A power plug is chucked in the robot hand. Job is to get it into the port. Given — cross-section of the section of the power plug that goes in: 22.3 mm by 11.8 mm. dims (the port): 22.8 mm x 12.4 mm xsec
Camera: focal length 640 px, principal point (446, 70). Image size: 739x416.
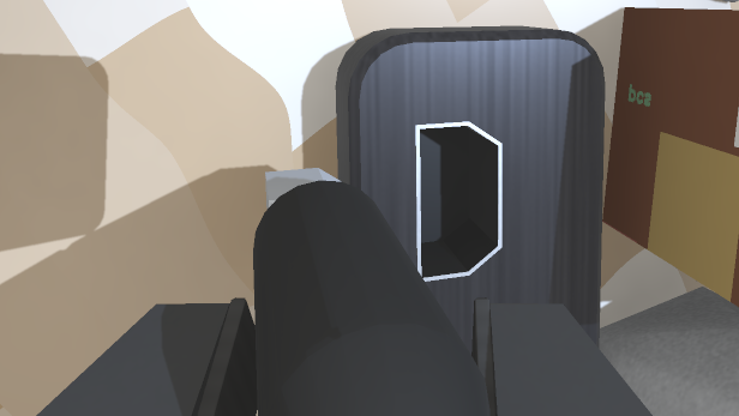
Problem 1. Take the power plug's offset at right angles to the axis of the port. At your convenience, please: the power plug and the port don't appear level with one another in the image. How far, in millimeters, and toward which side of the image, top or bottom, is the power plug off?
Toward the bottom, 4 mm

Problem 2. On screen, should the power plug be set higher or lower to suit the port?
higher

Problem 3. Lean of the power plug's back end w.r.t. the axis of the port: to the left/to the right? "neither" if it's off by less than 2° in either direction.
neither

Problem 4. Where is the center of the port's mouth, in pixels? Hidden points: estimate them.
(460, 200)

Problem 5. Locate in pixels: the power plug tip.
(311, 244)

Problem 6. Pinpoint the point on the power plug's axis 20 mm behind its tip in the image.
(329, 310)

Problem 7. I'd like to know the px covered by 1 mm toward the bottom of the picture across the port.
6.4

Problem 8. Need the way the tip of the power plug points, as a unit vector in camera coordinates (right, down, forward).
[-0.30, -0.11, 0.95]

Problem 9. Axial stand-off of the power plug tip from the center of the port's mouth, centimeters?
0.0 cm

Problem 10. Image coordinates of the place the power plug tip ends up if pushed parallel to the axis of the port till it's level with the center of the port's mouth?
(311, 244)
